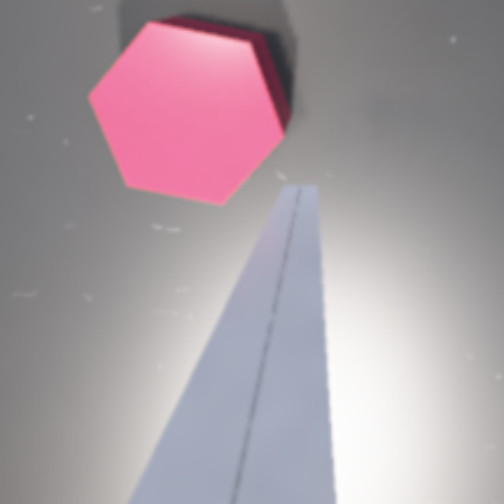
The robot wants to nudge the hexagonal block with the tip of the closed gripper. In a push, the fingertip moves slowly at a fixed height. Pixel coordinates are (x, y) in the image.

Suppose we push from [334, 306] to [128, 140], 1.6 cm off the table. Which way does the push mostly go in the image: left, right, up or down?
left

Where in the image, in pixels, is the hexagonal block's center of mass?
[197, 107]

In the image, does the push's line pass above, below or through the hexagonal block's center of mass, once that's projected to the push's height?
Below it

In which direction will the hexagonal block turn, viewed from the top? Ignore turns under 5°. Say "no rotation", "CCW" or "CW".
CW
